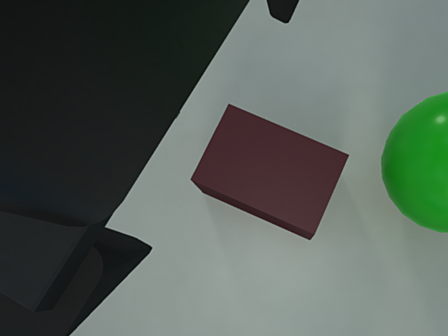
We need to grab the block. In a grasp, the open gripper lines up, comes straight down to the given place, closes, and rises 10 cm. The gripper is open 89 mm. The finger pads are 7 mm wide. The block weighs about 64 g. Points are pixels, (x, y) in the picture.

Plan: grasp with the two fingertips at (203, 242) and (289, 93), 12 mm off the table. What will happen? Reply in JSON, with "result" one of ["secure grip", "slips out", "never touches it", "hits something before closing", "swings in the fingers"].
{"result": "secure grip"}
